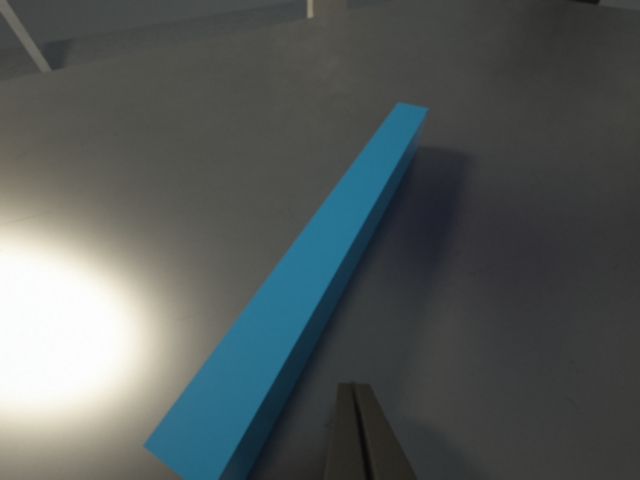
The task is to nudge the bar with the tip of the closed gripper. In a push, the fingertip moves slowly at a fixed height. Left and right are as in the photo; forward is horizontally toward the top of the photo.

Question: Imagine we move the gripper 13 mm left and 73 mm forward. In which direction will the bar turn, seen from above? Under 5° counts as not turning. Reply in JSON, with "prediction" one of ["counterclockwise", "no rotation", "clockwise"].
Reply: {"prediction": "clockwise"}
